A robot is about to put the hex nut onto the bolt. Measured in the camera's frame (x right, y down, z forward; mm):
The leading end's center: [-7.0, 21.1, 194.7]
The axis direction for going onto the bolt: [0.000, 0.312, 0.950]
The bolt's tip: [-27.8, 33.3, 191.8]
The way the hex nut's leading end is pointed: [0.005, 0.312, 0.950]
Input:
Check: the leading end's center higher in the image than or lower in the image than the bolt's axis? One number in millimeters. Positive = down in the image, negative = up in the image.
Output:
-12.5
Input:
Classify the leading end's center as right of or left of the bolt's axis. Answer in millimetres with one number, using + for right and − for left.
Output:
20.8
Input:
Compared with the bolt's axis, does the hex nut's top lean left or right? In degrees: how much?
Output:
0°
